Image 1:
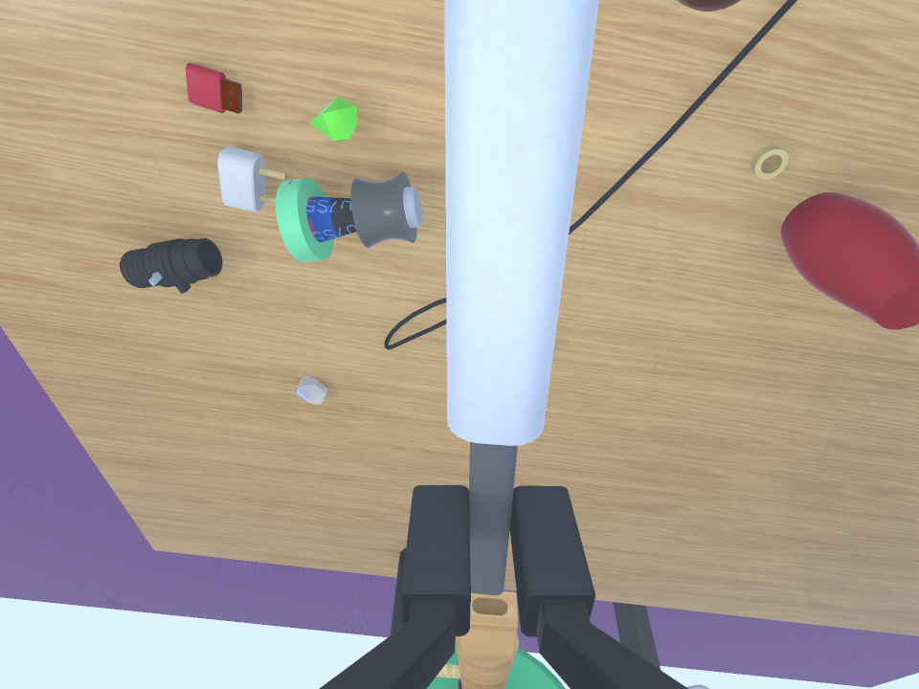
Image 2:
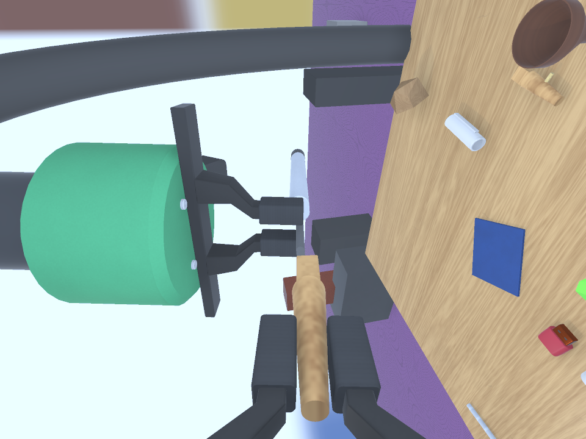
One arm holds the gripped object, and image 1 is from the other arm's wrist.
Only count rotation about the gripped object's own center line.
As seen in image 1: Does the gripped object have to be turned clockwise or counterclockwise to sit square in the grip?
counterclockwise
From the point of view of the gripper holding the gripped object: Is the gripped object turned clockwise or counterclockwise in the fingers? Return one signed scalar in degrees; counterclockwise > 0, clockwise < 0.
+3.9
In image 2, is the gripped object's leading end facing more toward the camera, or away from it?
away
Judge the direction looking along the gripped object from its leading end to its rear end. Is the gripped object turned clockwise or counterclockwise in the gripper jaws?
clockwise
